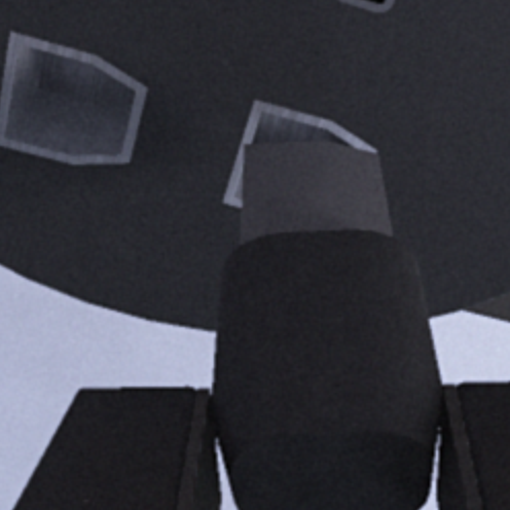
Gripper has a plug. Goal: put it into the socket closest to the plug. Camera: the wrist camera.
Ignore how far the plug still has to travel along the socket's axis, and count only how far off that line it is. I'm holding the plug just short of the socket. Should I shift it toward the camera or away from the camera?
I should shift it away from the camera.
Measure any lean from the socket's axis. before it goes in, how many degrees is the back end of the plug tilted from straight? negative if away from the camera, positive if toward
-9°
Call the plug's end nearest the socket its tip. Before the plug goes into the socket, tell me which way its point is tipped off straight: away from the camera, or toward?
Toward
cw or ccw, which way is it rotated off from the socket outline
ccw
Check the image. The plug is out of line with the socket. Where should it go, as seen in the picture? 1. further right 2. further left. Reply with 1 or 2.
2
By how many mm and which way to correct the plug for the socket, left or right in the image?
1 mm left
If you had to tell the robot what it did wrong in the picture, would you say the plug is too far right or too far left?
I'd say it's too far right.
